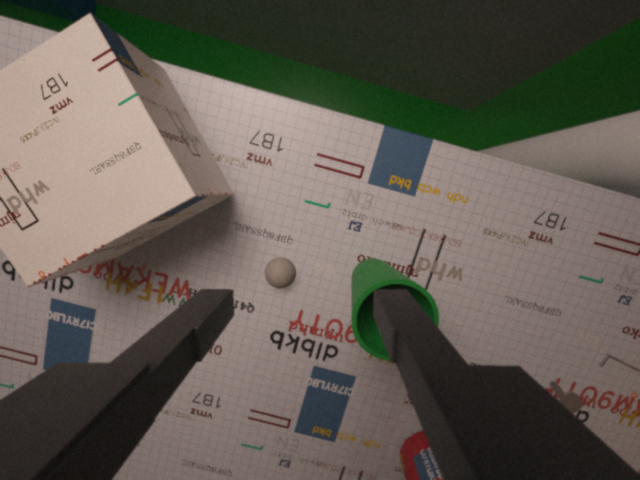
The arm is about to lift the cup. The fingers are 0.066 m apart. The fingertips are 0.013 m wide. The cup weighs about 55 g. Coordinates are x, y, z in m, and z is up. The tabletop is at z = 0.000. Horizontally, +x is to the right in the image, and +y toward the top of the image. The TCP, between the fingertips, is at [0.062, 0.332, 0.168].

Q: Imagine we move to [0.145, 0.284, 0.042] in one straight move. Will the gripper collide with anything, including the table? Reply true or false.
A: true
